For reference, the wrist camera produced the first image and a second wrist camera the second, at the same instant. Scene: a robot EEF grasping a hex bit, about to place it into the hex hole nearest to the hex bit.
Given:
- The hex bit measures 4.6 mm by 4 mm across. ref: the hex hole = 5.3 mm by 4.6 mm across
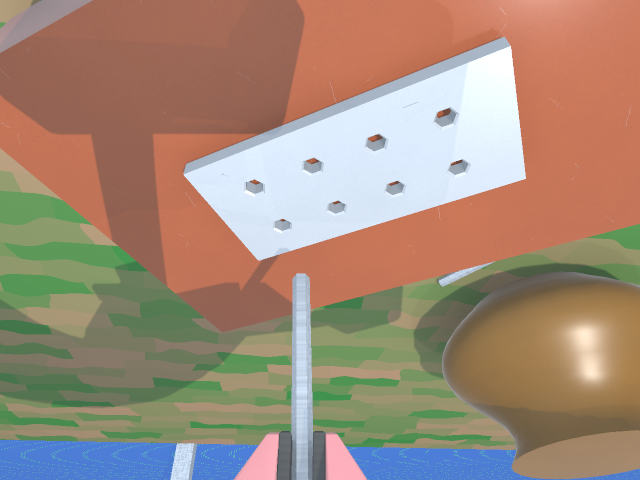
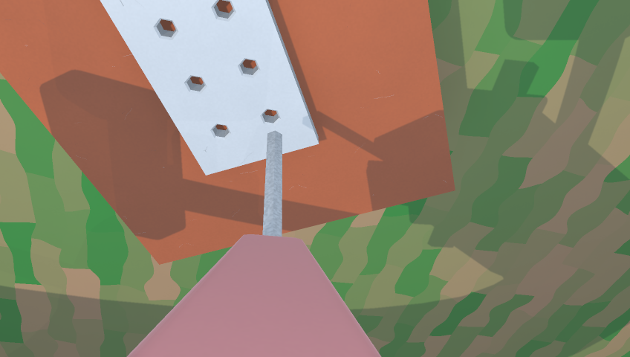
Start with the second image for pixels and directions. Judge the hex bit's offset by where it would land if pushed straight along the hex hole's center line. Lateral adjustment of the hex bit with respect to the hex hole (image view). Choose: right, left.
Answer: Left
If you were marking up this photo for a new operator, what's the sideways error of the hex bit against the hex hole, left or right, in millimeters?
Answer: Right, 1.4 mm
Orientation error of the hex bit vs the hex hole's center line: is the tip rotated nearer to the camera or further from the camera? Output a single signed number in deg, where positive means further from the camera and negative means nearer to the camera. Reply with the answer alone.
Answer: +0.7
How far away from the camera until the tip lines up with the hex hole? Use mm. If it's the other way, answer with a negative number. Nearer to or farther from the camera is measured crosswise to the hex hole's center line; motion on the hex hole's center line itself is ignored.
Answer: +5.7
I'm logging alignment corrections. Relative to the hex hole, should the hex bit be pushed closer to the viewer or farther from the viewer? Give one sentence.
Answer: It should be pushed farther from the viewer.
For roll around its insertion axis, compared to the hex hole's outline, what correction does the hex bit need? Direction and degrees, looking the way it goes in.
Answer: Counterclockwise 23.7°
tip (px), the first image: (301, 277)
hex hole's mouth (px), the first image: (282, 226)
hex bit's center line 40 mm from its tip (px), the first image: (302, 425)
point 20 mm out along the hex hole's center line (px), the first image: (279, 279)
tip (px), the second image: (274, 136)
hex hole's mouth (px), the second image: (270, 117)
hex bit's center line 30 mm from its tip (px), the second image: (272, 213)
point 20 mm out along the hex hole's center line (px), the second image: (269, 156)
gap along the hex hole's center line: 18.4 mm
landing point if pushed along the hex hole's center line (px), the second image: (275, 101)
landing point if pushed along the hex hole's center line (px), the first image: (301, 228)
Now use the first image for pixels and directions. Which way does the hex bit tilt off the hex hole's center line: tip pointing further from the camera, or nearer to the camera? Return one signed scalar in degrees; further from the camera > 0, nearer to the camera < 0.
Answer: +0.3
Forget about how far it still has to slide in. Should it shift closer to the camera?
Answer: Yes
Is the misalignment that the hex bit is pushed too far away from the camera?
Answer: Yes
